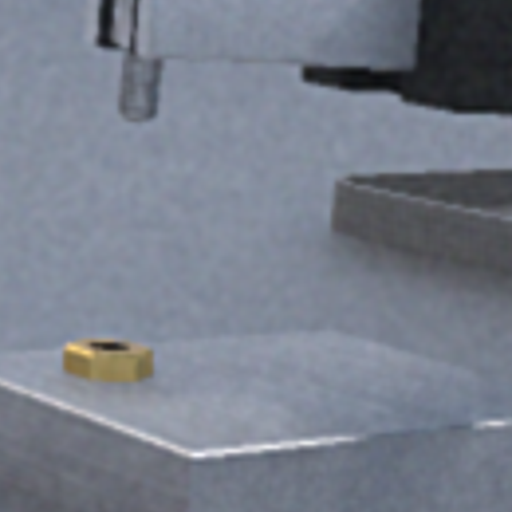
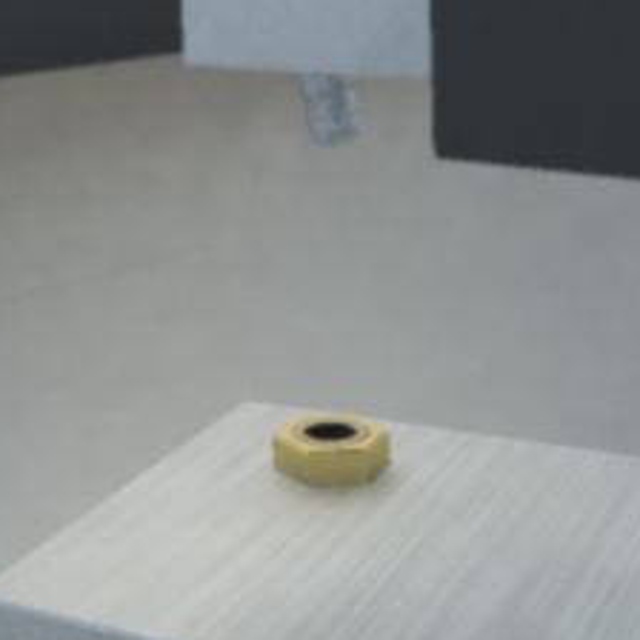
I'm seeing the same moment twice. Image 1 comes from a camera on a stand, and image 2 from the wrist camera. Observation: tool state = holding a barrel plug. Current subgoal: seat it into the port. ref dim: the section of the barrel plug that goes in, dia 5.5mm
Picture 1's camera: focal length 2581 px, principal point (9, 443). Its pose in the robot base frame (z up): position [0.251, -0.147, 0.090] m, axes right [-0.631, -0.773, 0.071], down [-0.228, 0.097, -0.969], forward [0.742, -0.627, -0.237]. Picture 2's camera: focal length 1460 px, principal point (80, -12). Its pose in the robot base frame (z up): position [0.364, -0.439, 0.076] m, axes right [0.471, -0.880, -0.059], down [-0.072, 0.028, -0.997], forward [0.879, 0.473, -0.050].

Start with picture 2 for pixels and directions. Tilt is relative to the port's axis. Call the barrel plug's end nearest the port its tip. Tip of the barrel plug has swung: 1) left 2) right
2

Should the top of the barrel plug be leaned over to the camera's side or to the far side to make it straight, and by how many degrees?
To the far side, 7.5 degrees.
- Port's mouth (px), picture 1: (109, 346)
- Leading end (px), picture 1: (136, 118)
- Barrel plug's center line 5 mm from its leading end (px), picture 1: (140, 83)
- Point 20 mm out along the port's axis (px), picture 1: (121, 205)
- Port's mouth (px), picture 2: (330, 432)
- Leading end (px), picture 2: (337, 141)
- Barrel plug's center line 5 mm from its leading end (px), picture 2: (327, 97)
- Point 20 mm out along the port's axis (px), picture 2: (320, 250)
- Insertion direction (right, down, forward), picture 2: [0.06, 1.00, 0.05]
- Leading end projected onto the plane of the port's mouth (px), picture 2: (352, 431)
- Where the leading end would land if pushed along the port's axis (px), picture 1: (117, 344)
